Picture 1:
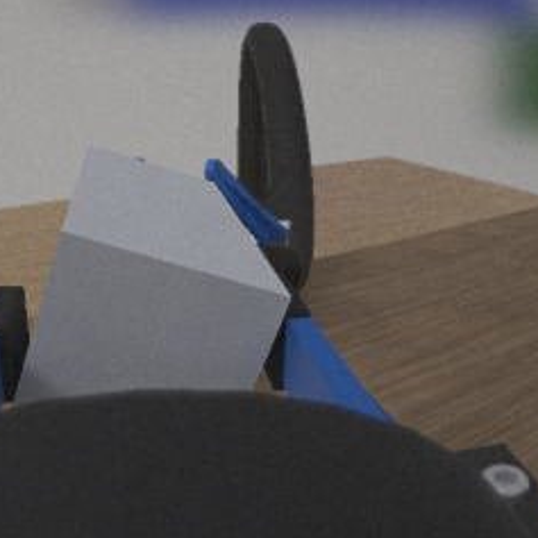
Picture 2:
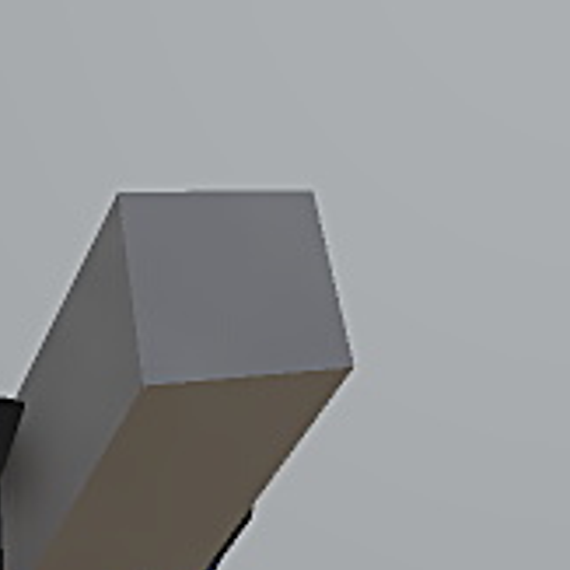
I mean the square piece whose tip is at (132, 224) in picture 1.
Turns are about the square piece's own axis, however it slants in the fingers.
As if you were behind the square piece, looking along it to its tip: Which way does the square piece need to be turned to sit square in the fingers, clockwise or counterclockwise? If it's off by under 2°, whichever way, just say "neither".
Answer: Counterclockwise
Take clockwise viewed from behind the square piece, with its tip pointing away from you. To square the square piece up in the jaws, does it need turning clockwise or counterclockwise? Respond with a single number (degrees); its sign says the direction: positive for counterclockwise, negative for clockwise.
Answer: 20.0
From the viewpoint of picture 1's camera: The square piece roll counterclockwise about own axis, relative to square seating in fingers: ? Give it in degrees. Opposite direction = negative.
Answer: -20.0
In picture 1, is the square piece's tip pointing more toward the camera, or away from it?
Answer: Away
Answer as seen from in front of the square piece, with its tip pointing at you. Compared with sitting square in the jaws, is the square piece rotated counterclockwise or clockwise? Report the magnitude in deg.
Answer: Counterclockwise, 20.0°
